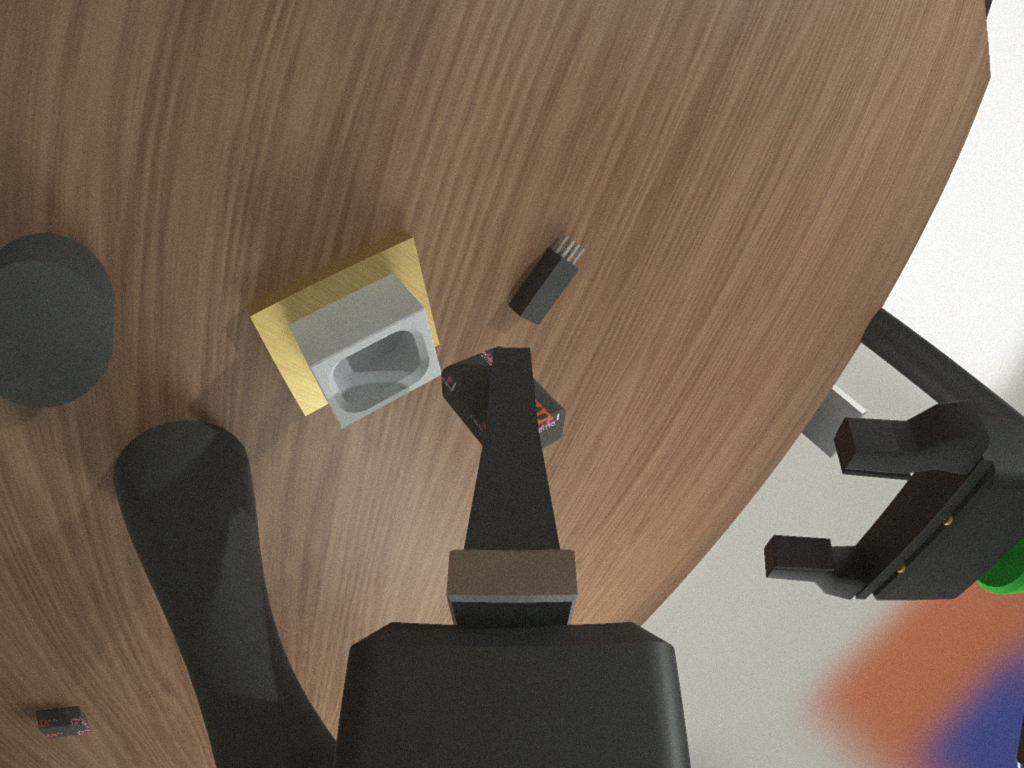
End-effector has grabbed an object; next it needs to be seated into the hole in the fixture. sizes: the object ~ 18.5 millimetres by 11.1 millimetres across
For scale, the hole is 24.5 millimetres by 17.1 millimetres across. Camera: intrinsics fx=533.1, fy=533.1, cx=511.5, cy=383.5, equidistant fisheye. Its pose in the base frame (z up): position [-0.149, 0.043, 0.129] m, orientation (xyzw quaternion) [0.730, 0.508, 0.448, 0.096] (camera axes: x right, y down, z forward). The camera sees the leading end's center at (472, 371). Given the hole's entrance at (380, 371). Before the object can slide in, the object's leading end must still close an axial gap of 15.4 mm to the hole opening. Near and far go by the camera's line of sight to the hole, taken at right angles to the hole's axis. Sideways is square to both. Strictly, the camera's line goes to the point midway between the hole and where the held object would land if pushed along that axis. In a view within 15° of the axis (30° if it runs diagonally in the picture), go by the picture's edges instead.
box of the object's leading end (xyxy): [441, 344, 501, 397]
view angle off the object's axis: 51 degrees
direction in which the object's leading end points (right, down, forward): [-0.56, -0.59, 0.58]
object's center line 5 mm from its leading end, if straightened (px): (482, 382)
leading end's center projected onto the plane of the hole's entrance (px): (443, 338)
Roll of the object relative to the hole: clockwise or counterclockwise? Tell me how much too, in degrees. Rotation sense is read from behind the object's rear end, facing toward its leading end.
9 degrees clockwise
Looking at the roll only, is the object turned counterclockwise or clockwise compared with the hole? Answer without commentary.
clockwise
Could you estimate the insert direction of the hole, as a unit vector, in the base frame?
[0.00, 0.00, -1.00]
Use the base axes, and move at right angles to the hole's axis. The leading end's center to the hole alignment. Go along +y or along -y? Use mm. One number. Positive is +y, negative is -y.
-20
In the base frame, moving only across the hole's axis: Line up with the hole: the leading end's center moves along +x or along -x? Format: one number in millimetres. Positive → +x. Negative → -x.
0
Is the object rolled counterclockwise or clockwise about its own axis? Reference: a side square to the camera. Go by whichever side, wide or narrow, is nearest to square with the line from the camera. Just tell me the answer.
clockwise
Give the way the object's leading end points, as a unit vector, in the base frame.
[0.00, 0.00, -1.00]
